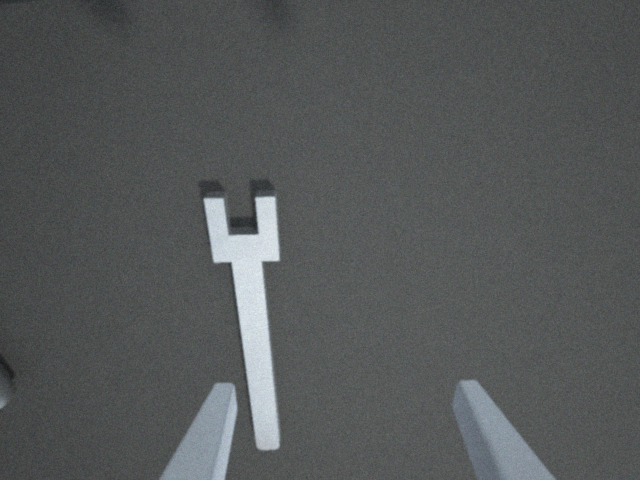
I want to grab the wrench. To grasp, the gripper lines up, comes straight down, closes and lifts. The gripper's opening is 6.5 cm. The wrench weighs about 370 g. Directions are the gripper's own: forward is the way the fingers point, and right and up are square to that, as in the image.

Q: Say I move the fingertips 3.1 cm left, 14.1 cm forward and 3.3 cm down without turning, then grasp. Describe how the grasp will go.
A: A finger hits the wrench on the way in.

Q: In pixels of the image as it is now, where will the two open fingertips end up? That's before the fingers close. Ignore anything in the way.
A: [226, 255] and [330, 255]

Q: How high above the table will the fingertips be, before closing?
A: 0.2 cm

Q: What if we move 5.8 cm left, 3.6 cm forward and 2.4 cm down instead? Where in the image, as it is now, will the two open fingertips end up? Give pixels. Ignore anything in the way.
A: [106, 368] and [271, 366]

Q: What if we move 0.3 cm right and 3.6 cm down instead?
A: [255, 473] and [447, 470]

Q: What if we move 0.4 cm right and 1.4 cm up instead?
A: [245, 359] and [476, 357]

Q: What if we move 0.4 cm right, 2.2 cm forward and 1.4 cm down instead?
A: [259, 374] and [440, 372]
